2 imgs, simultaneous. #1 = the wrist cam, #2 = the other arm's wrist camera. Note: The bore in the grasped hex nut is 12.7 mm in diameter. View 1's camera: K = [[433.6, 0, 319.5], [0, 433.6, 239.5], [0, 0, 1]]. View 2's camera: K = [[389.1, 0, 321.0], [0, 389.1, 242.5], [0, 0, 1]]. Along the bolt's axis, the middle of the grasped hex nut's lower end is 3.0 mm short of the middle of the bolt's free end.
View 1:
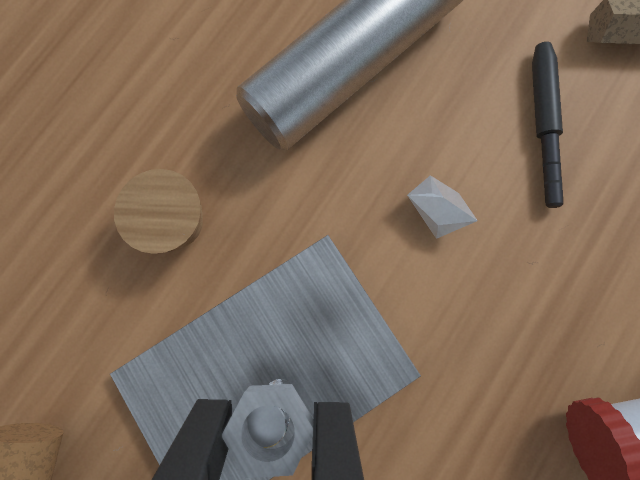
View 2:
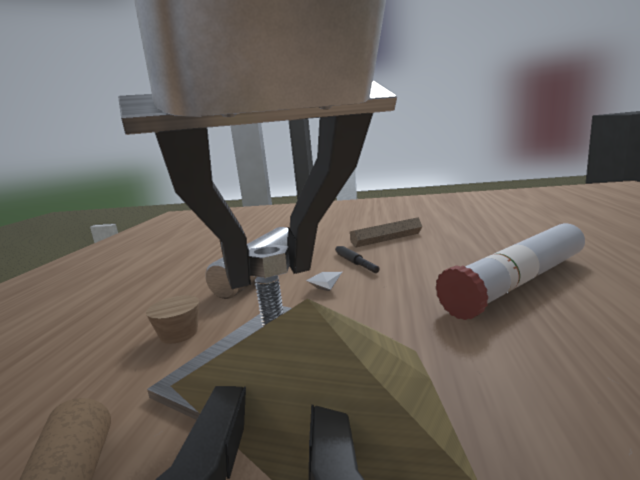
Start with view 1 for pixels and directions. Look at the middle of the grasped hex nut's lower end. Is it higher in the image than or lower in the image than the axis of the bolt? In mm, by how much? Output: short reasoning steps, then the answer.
Leading end at (271,422), bolt at (265,425)
Gap along the axis ≈ 3.0 mm
Pushed straight on, it lands at (273,420)
Its miss has a component of 5.4 px toward the top of the picture
Scale that way ≈ 3.94 px/mm
Offset = 5.4 / 3.94 = 1.4 mm
Answer: 1.4 mm higher

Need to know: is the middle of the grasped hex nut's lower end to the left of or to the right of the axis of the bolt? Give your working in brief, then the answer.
Leading end at (271,422), bolt at (265,425)
Gap along the axis ≈ 3.0 mm
Pushed straight on, it lands at (273,420)
Its miss has a component of 8.0 px to the right
Scale that way ≈ 3.73 px/mm
Offset = 8.0 / 3.73 = 2.1 mm
Answer: Right

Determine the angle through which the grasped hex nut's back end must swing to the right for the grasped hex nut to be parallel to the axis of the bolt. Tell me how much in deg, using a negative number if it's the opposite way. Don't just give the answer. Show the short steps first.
Leading end at (271,422)
10 mm back along its center line: (268,433)
If it were straight, that would be at (267,433)
The difference has a component of 1.0 px to the right
At about 4.19 px/mm, that's 1.0 / 4.19 = 0.2 mm
Its back end leans asin(0.2 / 10) = 1° that way, so its leading end points to the left
Answer: -1

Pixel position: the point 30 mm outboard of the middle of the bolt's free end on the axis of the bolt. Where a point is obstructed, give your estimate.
(245,464)

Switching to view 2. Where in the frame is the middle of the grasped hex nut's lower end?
(269,270)

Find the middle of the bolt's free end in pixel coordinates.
(266,278)

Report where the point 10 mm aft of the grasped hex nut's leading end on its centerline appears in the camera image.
(266,250)

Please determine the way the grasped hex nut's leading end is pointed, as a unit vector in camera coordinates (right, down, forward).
[0.08, 0.96, 0.27]

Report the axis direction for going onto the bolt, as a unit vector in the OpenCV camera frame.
[0.09, 0.95, 0.29]

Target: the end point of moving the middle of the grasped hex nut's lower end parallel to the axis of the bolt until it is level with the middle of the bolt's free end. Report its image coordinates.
(270,276)

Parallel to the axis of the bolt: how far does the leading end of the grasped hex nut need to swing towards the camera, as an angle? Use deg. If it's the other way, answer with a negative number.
-1

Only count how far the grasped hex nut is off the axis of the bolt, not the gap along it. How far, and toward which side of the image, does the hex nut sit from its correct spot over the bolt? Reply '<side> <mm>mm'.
right 1.7mm

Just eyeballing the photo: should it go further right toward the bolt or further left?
It should go further left.
